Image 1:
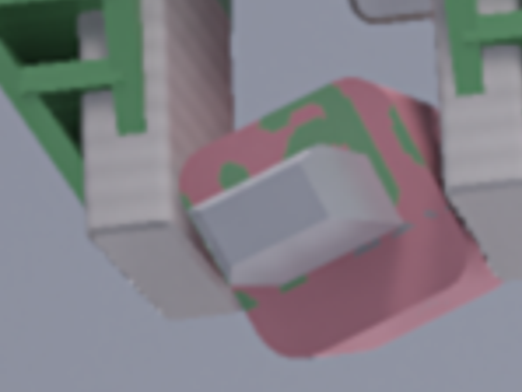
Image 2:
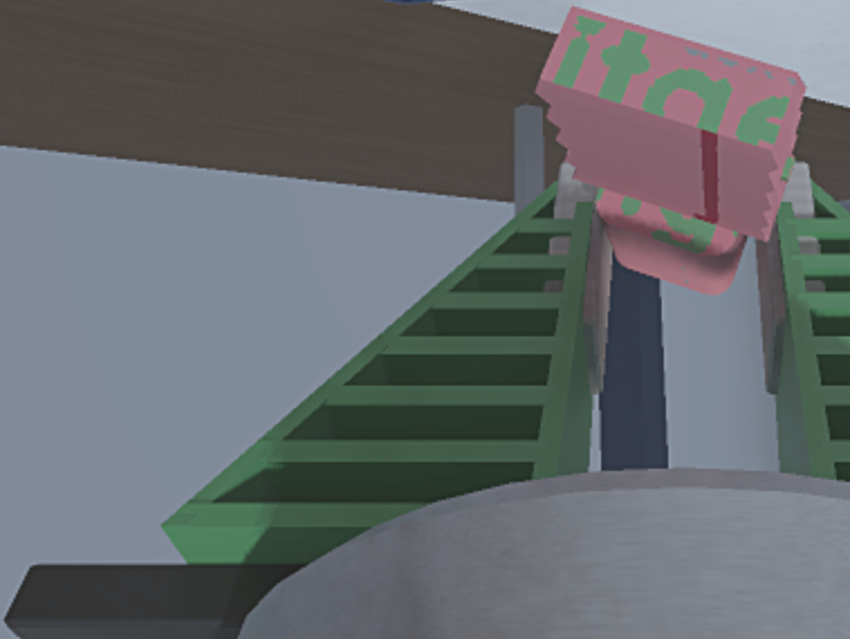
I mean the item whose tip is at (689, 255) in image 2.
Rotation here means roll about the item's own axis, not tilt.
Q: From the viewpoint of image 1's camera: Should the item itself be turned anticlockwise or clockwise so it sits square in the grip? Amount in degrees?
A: 19.2° clockwise
